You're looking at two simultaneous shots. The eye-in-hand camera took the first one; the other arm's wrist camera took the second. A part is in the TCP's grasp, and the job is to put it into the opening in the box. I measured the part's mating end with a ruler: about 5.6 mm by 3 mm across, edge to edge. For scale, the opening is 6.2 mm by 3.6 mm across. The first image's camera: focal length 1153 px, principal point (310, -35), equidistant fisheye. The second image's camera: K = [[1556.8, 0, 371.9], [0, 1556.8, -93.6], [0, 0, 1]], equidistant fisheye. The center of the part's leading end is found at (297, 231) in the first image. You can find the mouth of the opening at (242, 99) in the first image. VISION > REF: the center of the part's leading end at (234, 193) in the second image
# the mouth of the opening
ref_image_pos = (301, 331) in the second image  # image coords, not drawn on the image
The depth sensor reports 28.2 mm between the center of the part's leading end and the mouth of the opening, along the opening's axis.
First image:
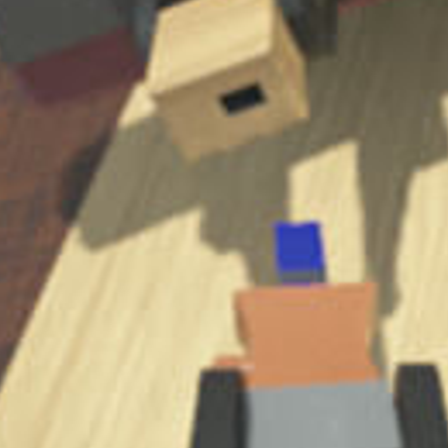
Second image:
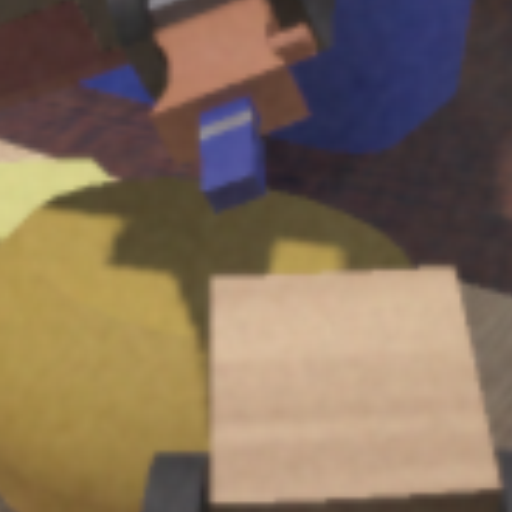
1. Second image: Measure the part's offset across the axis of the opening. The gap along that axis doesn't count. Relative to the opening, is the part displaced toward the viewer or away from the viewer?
Away from the viewer

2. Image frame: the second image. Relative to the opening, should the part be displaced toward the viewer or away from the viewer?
Toward the viewer

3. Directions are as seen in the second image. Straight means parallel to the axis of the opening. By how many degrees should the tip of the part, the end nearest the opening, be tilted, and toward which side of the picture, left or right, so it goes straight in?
2° to the left

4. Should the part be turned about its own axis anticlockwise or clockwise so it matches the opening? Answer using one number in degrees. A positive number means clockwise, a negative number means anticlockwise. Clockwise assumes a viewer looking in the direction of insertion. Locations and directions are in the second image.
-21

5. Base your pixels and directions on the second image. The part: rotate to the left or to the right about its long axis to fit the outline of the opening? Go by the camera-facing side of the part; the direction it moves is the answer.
right

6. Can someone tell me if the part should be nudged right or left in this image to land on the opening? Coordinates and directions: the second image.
It should be nudged right.

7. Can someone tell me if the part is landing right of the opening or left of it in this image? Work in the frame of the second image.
It's landing left of it.

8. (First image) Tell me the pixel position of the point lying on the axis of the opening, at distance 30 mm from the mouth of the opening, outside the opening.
(239, 224)

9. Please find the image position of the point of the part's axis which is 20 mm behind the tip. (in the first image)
(308, 339)

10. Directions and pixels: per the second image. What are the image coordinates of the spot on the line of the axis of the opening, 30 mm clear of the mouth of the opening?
(288, 139)

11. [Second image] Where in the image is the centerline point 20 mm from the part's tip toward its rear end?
(228, 92)

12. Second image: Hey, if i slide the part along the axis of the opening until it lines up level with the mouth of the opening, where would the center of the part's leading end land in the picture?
(237, 379)

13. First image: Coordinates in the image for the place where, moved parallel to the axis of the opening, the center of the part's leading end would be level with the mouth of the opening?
(292, 113)

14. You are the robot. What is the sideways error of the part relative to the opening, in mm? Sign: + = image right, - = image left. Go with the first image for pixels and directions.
+7 mm

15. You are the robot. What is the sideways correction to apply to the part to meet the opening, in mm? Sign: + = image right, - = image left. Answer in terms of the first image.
-7 mm
